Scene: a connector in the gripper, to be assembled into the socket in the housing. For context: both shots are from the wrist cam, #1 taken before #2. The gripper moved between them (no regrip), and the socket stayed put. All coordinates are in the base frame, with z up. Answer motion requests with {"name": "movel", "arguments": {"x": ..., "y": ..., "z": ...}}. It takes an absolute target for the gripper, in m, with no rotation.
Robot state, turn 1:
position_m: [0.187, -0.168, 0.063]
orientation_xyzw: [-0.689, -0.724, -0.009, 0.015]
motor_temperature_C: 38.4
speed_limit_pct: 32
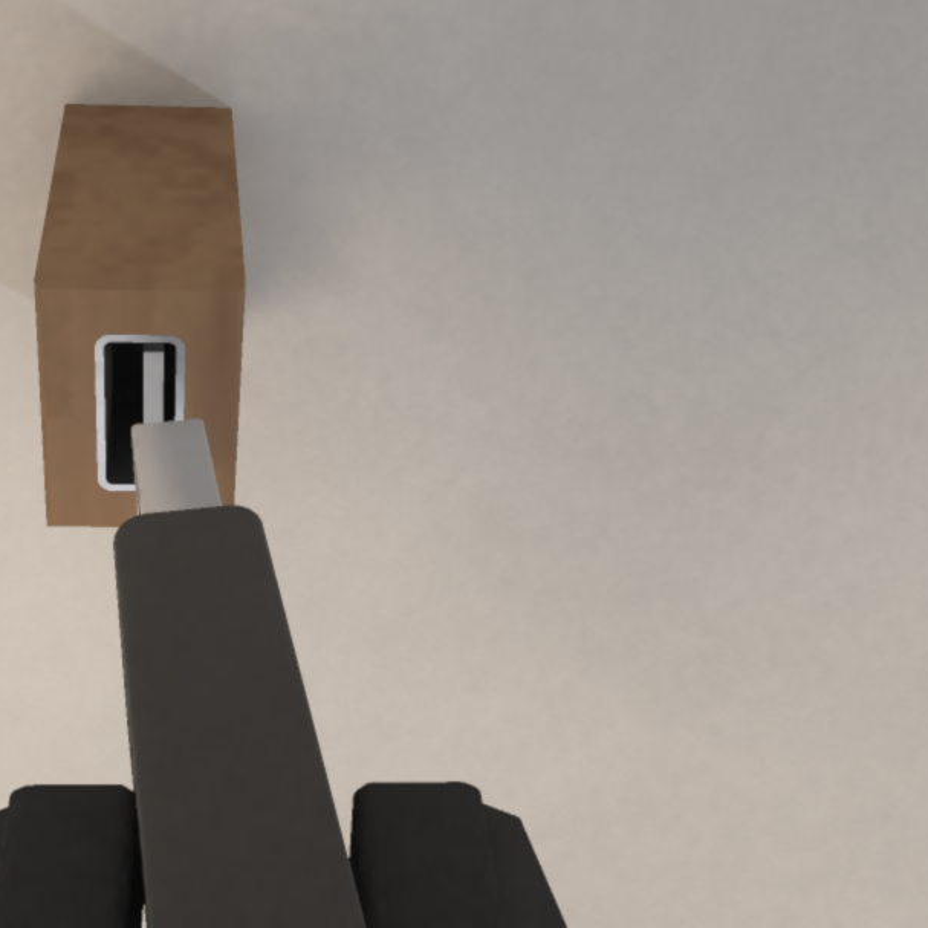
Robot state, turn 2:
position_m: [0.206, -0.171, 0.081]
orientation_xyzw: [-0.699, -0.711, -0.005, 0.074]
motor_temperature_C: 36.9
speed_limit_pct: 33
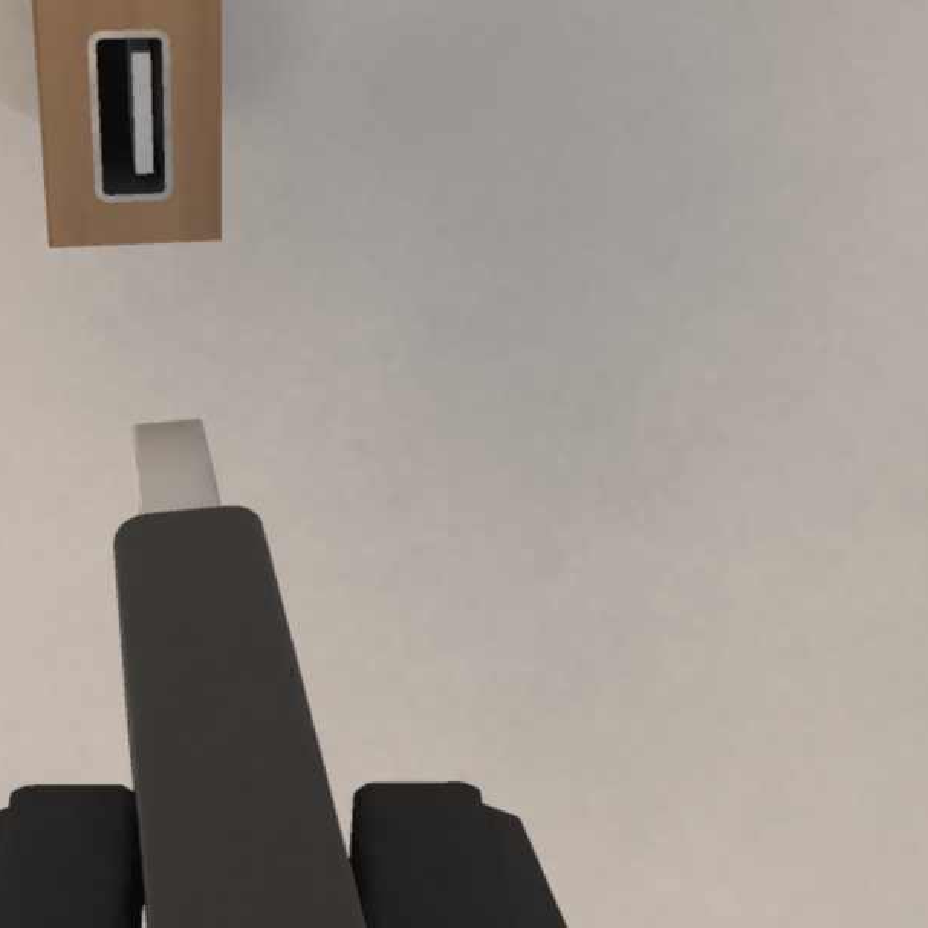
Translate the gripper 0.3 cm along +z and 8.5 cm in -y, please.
{"name": "movel", "arguments": {"x": 0.206, "y": -0.256, "z": 0.084}}

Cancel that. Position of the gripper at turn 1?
[0.187, -0.168, 0.063]
